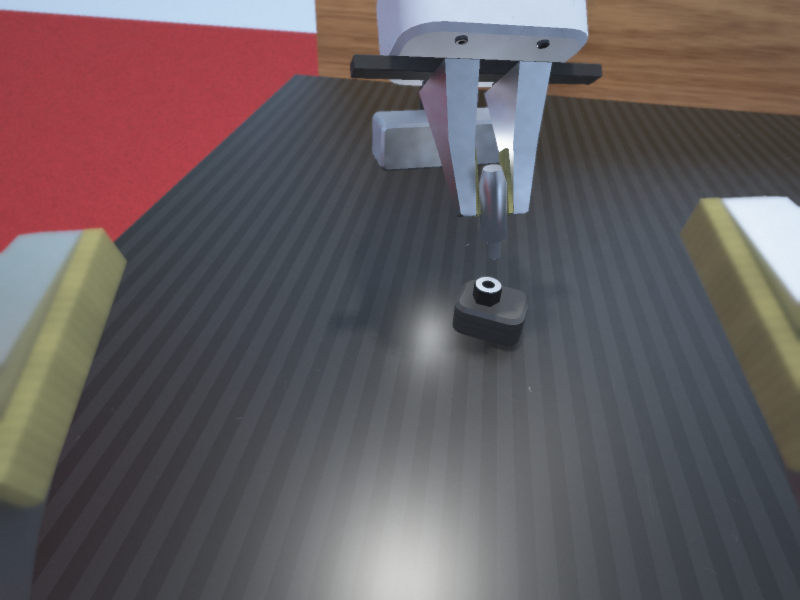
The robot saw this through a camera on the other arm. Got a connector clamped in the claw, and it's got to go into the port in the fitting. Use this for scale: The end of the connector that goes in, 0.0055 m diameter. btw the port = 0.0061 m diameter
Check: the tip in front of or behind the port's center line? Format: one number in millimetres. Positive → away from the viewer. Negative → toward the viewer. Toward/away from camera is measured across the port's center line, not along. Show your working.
Tip at x=494, y=257, port at x=488, y=284
Gap along the axis ≈ 14.8 mm
Pushed straight in, it lands at x=489, y=284
Its miss has a component of 0.5 px away from the viewer
Scale that way ≈ 1.27 px/mm
Offset = 0.5 / 1.27 = 0.4 mm
Answer: 0.4
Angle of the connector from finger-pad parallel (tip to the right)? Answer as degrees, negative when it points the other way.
12
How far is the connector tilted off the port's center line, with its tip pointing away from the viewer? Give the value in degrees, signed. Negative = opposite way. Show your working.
If it were straight, the connector would be seen about 57° from end-on
It's seen about 58° from end-on
Its top leans 58 - 57 = 1° away from the viewer, so its tip points toward the viewer
Answer: -1
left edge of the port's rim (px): x=481, y=283
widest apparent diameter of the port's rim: 13 px
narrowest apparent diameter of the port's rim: 8 px
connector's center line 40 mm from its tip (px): x=492, y=172
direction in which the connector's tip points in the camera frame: [0.13, 0.80, 0.59]
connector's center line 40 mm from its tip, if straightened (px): x=509, y=173
